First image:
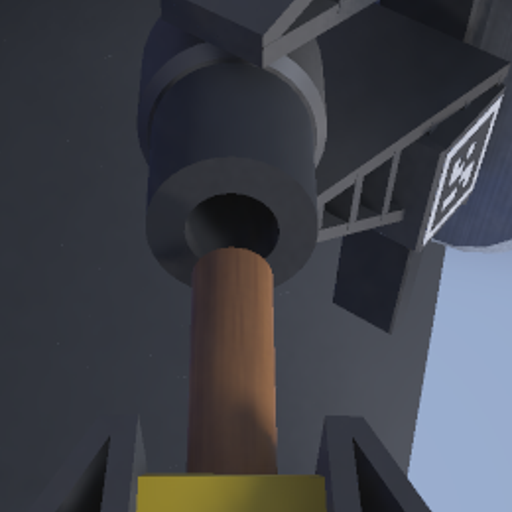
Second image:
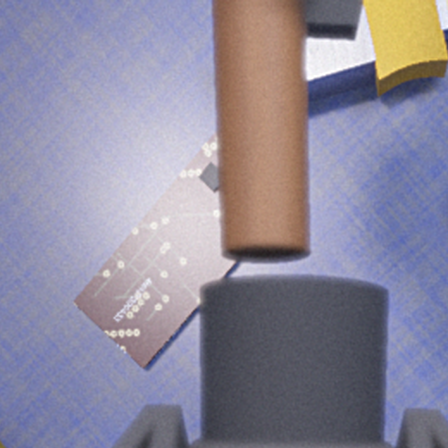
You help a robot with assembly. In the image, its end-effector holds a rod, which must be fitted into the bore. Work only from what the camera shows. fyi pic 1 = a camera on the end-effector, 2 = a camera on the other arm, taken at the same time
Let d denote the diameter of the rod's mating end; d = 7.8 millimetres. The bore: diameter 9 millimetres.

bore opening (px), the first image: x=232, y=233
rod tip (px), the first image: x=232, y=277
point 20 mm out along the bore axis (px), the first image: x=231, y=404
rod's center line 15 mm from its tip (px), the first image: x=232, y=408
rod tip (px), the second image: x=266, y=254
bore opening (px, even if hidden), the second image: x=294, y=292
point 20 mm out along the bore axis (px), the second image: x=297, y=44
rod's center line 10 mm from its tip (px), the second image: x=262, y=131
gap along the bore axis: 3 mm
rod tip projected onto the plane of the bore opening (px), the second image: x=265, y=292
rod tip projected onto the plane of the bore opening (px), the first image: x=232, y=253

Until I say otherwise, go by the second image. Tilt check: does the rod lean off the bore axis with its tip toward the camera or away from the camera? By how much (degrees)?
0 deg

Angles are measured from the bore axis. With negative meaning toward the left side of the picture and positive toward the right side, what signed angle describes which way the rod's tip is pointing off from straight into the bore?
+2°

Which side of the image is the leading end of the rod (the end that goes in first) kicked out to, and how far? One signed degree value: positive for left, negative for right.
-2°
